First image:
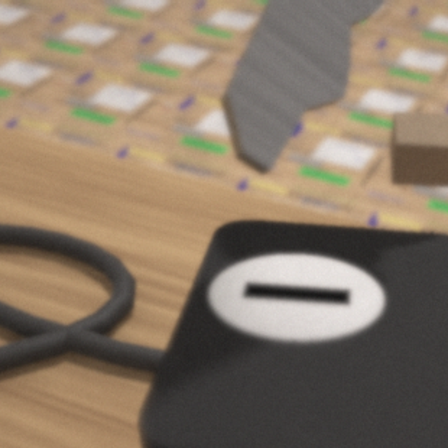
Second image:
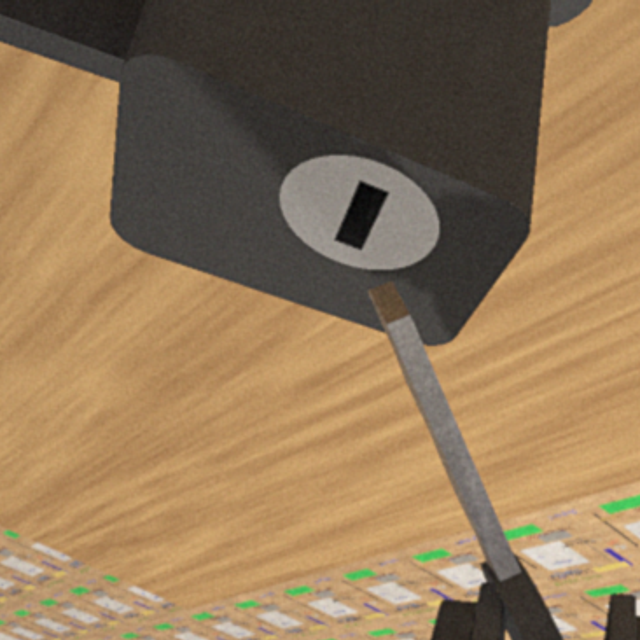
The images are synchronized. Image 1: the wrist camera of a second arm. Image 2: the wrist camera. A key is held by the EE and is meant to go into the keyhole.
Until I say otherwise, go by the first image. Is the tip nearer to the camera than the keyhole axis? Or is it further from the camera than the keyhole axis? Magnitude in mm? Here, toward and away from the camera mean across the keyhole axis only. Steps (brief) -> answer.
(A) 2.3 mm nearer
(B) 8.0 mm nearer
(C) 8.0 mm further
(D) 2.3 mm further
The first image: tip at [253, 164], keyhole at [297, 294]
The second image: tip at [379, 286], keyhole at [360, 216]
Let g be the gap along the axis, d the offset away from the first image's camera, and s the offset to the right in the first image
s ≈ -3.4 mm
In the first image it looks 9.2 mm out along the axis: 0.88 g + 0.48 d + 0.02 s = 9.2
In the second image it looks 2.5 mm across the axis (right is positive): 1.0 d - 0.05 s = 2.5
Solving: g = 9.3 mm, d = 2.3 mm
Answer: D
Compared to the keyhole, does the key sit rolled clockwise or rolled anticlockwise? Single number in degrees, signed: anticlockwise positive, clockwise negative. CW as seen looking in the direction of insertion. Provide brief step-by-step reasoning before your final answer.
Across its tip, its midline runs from [239, 155] to [266, 173]
Matched to the keyhole, that would run from [238, 156] to [267, 171]
So it's rolled about 19° anticlockwise
Answer: 19
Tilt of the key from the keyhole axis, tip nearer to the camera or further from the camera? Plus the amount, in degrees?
nearer, 41°
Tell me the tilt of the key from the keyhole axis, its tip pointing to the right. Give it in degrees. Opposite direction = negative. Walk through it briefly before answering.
Tip at [253, 164]
10 mm back along its center line: [309, 44]
If it were straight, that would be at [251, 8]
The difference has a component of 58.8 px to the right
At about 14.43 px/mm, that's 58.8 / 14.43 = 4.1 mm
Its rear end leans asin(4.1 / 10) = 24° that way, so its tip points to the left
Answer: -24
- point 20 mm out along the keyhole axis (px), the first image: [305, 6]
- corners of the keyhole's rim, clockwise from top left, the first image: [246, 282], [350, 290], [349, 306], [241, 298]
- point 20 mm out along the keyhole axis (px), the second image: [323, 412]
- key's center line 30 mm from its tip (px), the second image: [519, 605]
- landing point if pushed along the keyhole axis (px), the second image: [395, 199]
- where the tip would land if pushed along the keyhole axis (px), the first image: [254, 279]
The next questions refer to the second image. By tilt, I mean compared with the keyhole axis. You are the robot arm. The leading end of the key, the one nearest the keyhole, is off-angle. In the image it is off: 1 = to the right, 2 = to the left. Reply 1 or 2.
2
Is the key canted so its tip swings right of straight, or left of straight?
Left
